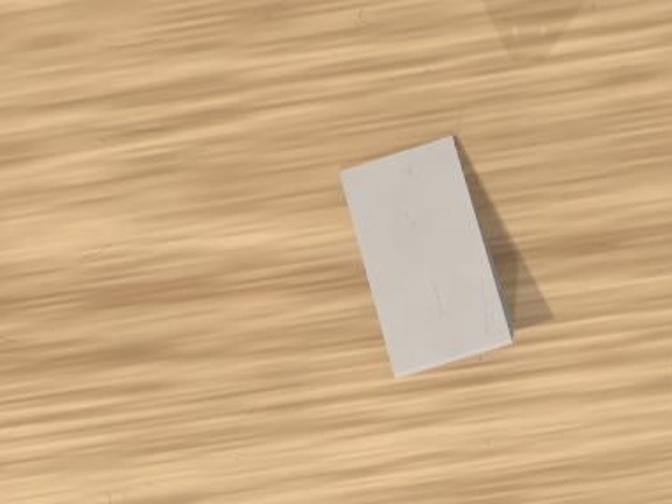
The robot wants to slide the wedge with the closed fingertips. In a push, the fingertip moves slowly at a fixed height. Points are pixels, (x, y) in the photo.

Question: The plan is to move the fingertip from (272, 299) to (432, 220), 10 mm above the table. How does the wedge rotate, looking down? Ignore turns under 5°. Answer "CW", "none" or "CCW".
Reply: CW
